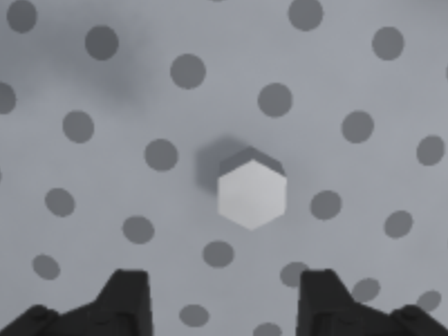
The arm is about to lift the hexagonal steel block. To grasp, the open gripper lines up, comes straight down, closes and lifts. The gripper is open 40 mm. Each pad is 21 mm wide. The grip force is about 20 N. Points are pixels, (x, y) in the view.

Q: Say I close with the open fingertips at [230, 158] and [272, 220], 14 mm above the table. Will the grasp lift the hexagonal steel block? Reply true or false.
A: true
